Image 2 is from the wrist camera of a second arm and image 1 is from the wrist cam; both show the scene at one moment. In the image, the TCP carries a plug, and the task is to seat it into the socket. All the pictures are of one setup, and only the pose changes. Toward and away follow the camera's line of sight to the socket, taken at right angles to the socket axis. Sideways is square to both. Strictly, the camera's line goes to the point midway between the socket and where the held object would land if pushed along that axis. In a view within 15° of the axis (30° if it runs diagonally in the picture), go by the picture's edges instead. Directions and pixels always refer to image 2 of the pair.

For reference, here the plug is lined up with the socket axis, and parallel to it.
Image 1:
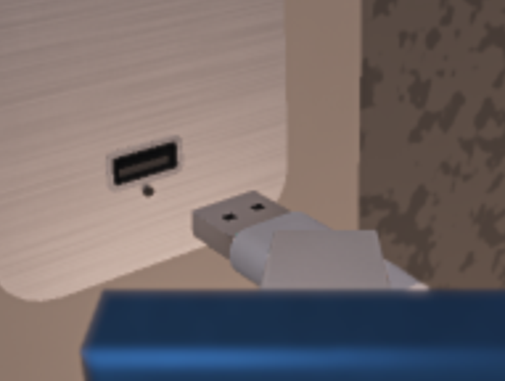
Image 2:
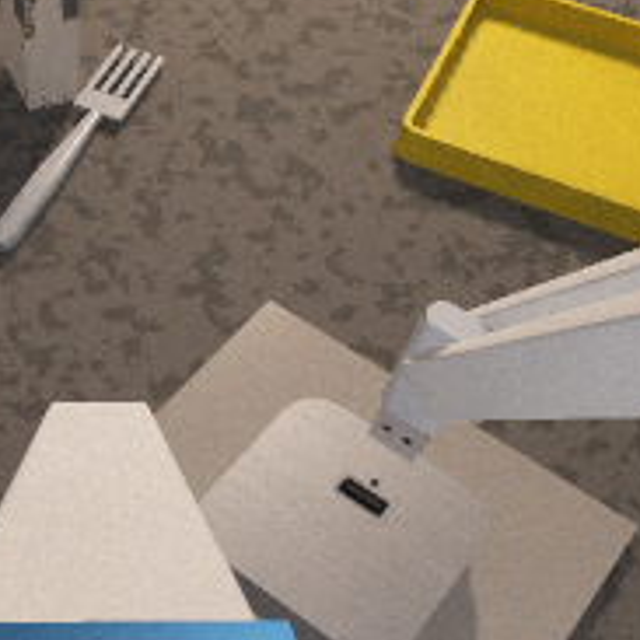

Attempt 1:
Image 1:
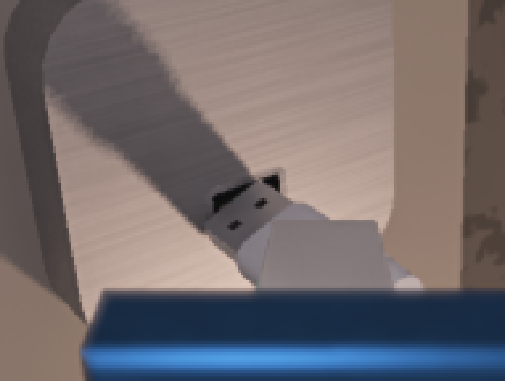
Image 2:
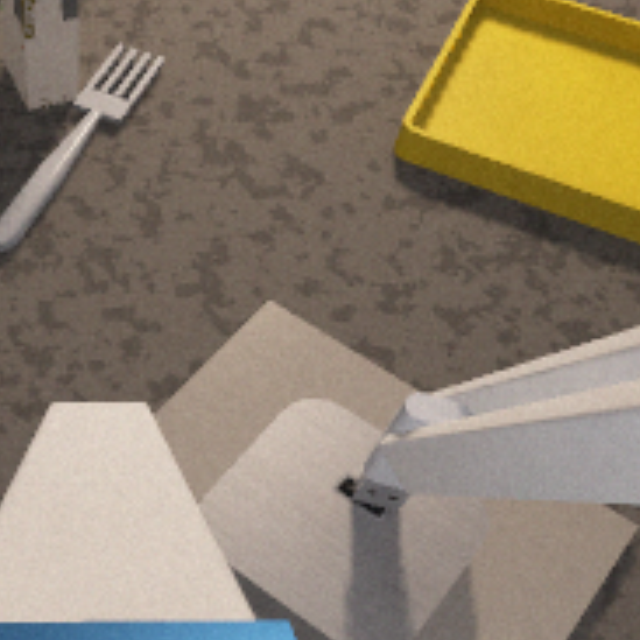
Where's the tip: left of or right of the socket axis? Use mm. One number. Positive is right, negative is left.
3
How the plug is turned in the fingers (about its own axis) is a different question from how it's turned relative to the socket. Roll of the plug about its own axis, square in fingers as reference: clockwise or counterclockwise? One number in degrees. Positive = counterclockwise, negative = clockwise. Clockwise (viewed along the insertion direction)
26
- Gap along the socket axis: 1 mm

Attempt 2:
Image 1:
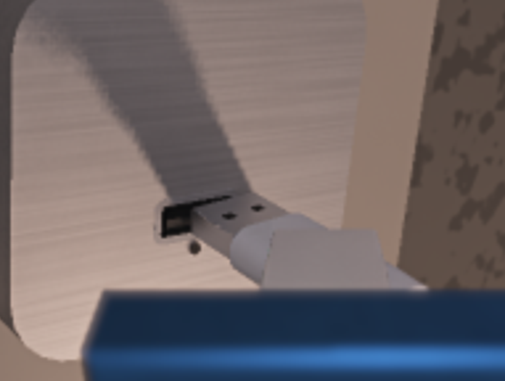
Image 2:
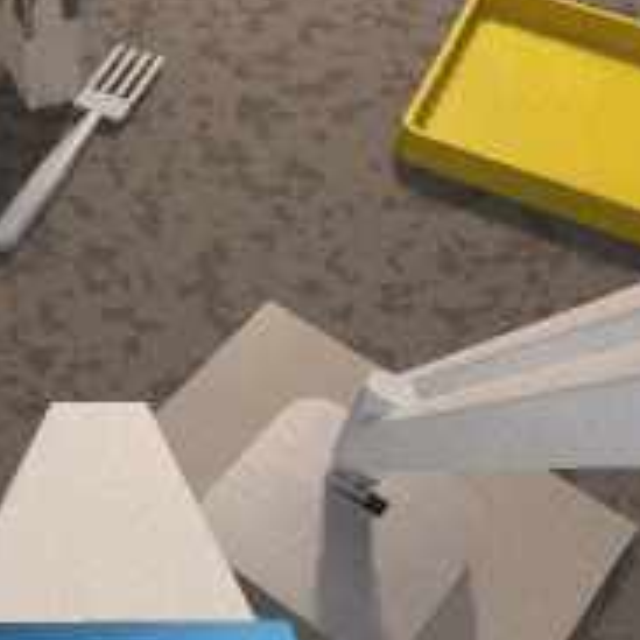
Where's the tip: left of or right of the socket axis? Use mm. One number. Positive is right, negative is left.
-5
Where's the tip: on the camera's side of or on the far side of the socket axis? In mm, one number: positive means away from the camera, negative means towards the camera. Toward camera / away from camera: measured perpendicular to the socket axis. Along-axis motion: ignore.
1
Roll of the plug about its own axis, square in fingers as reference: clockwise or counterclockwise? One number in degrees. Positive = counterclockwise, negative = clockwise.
-3
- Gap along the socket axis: 0 mm
